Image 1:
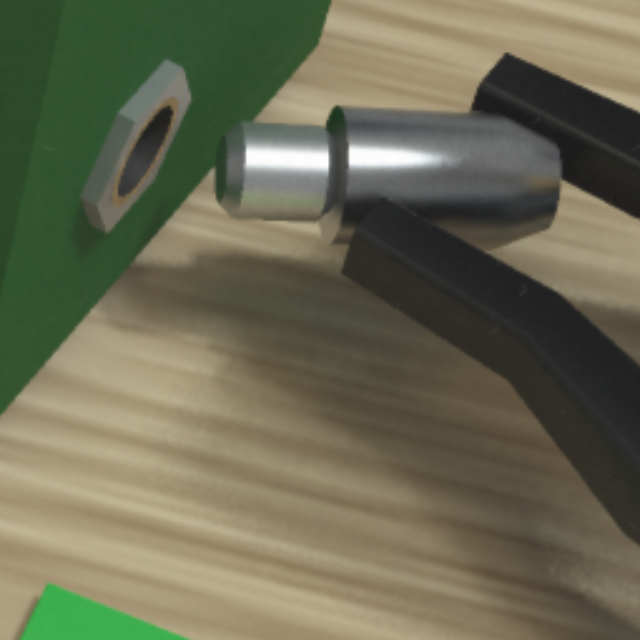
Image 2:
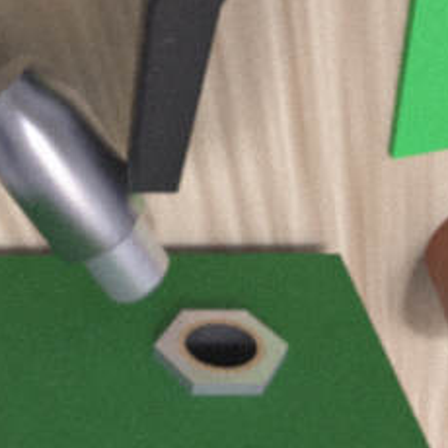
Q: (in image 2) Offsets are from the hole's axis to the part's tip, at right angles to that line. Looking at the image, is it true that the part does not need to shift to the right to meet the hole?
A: No
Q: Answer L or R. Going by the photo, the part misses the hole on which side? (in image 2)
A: L
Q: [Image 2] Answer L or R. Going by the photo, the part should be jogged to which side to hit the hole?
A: R
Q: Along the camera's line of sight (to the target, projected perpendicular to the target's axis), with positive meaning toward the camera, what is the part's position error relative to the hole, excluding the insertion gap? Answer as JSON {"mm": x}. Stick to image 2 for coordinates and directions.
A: {"mm": -8.3}
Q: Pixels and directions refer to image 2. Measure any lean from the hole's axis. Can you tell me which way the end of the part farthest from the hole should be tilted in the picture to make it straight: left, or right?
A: Right
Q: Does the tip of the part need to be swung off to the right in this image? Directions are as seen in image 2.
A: No.
